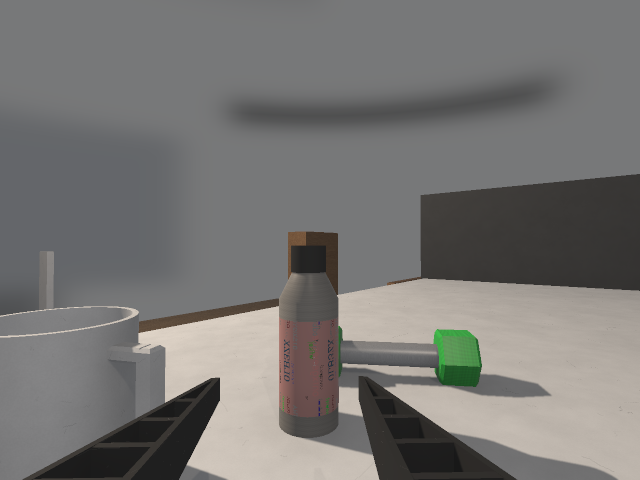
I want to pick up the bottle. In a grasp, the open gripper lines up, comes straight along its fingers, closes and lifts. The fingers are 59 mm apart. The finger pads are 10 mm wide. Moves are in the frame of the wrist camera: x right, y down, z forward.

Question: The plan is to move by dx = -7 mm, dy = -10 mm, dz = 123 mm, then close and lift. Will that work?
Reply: No.
